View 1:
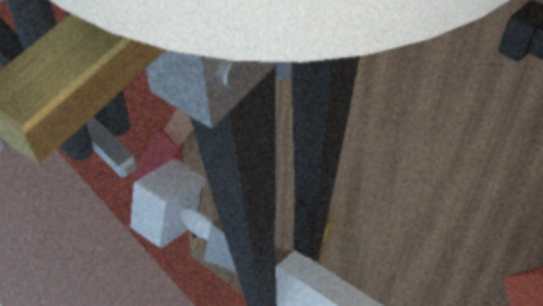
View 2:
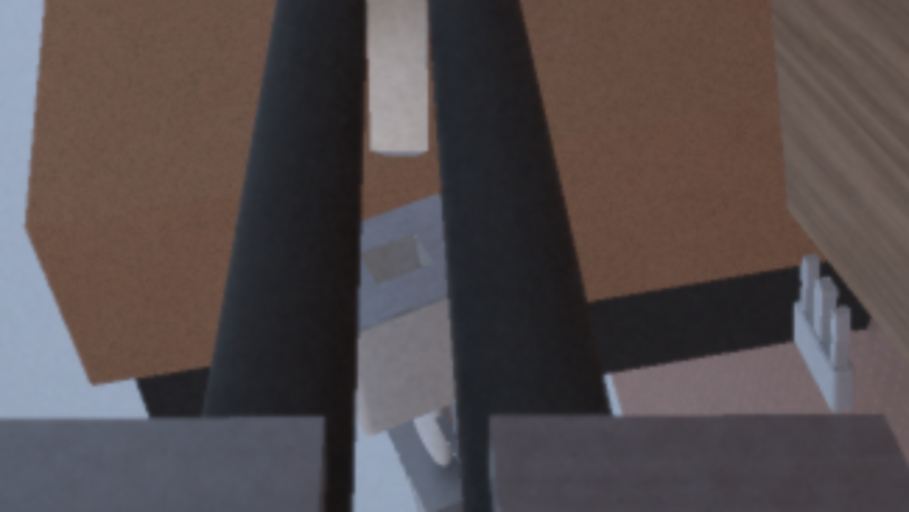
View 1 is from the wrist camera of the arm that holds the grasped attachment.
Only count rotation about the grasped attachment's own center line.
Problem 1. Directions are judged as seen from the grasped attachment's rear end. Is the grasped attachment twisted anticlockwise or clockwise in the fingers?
clockwise
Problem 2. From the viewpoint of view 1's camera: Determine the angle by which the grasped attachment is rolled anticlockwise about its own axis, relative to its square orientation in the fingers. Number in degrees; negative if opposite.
-21
